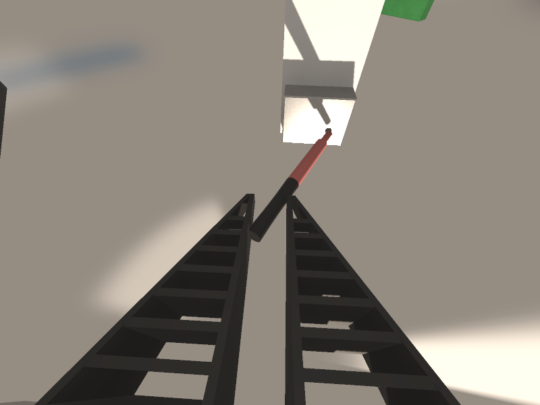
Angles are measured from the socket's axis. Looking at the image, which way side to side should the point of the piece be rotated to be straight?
Left
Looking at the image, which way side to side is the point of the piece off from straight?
Right
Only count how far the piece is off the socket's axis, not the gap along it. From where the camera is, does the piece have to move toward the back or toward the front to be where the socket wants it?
back
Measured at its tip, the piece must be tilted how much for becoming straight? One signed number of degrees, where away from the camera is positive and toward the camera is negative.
-11°
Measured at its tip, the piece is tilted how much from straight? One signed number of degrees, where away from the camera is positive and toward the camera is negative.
+11°
